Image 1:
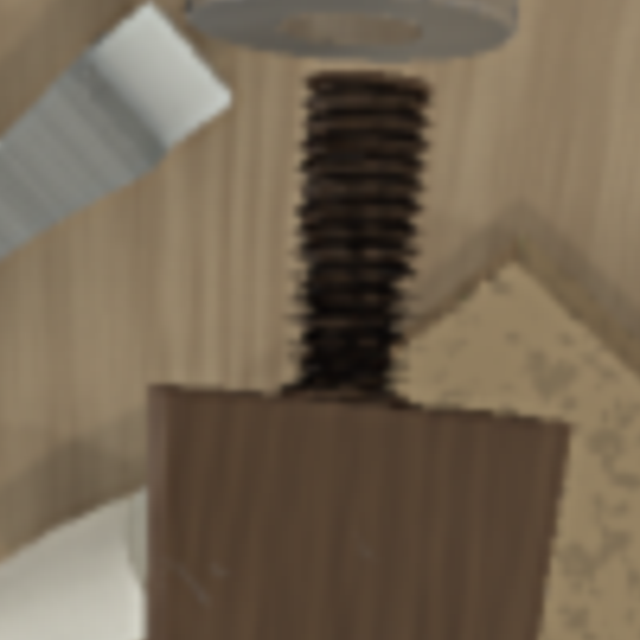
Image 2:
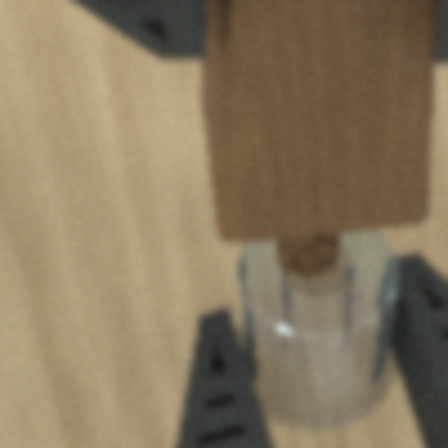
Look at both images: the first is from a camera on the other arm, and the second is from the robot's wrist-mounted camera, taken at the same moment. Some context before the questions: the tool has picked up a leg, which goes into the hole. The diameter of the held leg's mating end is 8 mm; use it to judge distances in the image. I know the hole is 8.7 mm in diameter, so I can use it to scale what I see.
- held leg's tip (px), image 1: [369, 81]
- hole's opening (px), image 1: [350, 29]
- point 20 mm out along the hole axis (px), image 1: [330, 367]
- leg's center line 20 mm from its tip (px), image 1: [342, 418]
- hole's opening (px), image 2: [317, 267]
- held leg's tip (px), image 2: [306, 253]
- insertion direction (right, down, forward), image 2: [0.03, 0.50, 0.86]
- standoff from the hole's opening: 2.9 mm
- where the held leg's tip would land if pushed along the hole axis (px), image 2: [306, 266]
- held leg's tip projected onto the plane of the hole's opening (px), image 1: [372, 32]
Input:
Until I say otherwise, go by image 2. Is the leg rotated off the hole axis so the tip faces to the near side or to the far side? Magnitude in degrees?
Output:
1° to the near side
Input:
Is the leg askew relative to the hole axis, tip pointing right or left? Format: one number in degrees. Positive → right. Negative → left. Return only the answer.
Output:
-1
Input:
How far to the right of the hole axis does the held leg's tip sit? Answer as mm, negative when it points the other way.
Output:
-1.4
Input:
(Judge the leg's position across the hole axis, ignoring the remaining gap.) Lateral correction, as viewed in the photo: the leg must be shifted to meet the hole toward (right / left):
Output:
Right
